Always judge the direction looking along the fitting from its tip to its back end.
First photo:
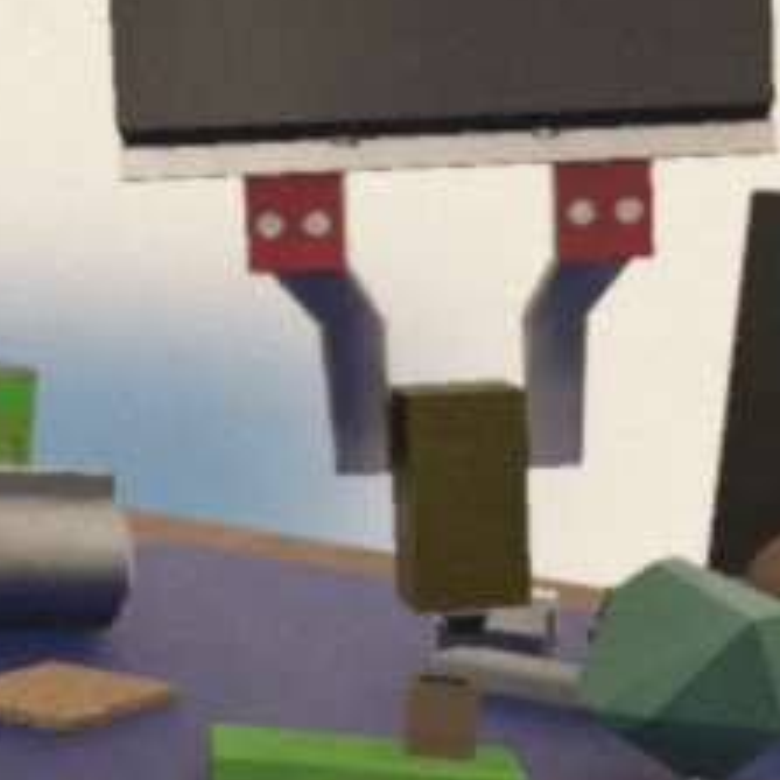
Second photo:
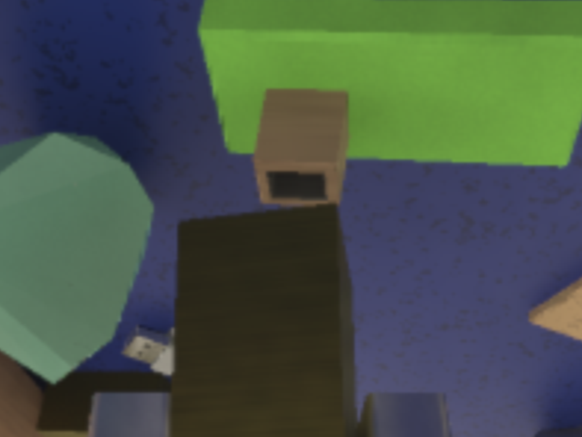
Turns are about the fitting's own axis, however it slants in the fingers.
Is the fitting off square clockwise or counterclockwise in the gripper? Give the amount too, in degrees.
Clockwise, 11°

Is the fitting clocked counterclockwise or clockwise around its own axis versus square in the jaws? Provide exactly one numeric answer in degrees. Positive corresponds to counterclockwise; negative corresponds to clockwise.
-11
